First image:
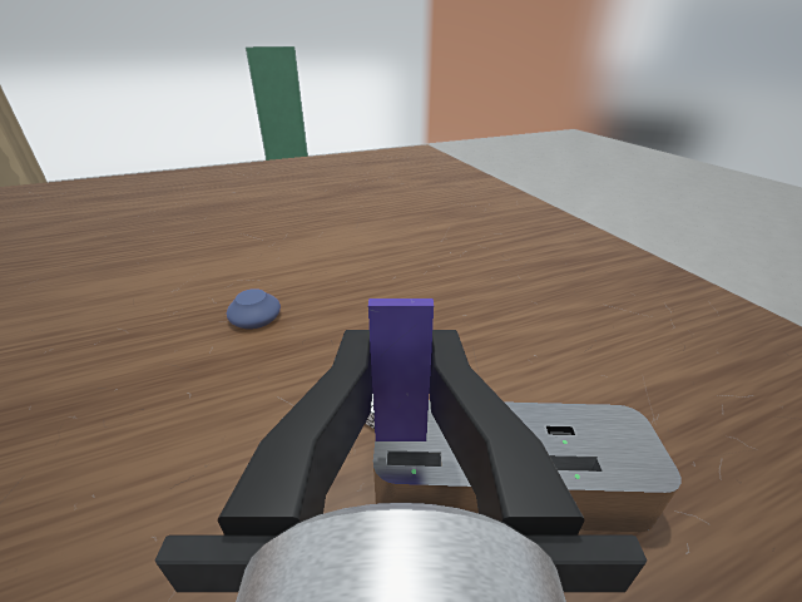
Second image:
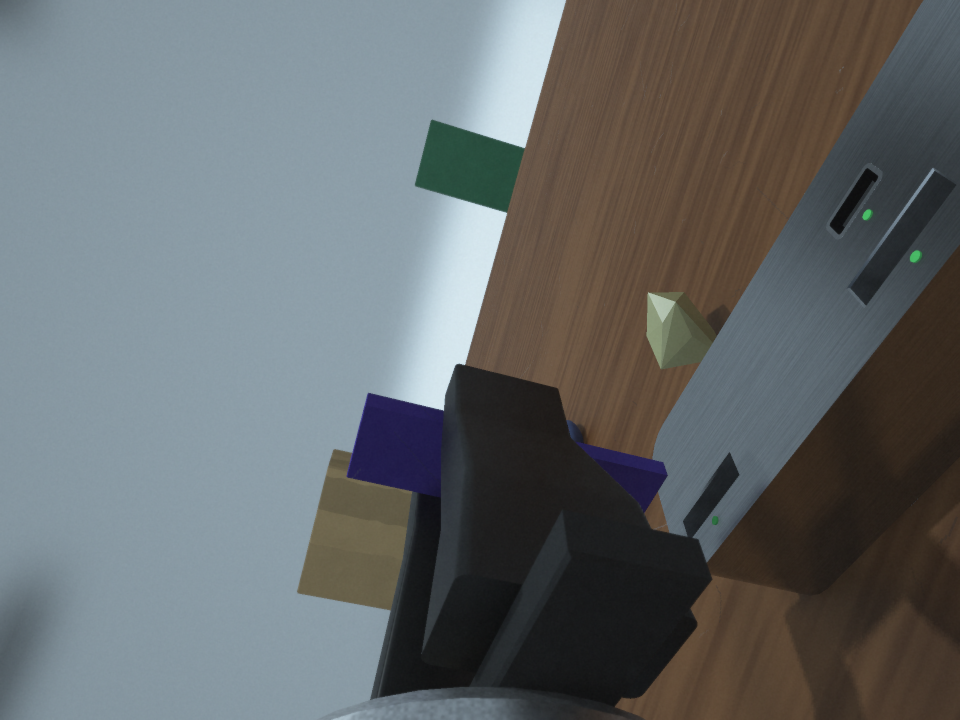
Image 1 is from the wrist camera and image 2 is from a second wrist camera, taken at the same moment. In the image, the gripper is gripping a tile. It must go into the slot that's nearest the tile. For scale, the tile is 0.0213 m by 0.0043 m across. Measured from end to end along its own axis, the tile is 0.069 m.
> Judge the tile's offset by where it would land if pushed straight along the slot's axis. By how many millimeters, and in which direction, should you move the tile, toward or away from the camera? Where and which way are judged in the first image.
0.9 mm toward the camera

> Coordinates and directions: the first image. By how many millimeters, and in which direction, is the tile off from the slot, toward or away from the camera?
0.9 mm away from the camera

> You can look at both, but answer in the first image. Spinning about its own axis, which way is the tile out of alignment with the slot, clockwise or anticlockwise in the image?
It's out anticlockwise.

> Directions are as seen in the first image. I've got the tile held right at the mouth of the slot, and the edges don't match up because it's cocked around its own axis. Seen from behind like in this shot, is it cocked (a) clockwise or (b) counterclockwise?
b

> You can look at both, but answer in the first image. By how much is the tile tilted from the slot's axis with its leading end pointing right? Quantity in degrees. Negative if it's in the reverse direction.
0

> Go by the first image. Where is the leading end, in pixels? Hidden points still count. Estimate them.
(400, 437)

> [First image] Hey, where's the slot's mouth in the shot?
(414, 458)

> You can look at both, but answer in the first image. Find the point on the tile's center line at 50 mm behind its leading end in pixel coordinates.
(400, 346)

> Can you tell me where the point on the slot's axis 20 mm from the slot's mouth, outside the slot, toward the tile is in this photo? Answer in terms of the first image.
(414, 428)

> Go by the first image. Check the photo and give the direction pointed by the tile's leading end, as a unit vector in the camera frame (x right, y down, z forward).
[0.00, 0.83, 0.55]

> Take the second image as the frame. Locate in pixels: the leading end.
(646, 501)

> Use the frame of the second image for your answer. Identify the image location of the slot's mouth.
(708, 499)

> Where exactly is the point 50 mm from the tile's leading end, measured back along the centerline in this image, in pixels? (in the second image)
(439, 454)

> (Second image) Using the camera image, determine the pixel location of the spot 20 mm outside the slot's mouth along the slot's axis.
(628, 480)

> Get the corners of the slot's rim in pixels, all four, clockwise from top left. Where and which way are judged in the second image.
(729, 453), (738, 474), (687, 542), (681, 520)

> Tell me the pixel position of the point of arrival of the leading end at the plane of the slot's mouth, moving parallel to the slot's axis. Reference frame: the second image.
(695, 512)

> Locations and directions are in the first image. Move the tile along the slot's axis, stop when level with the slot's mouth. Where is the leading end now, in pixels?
(400, 456)
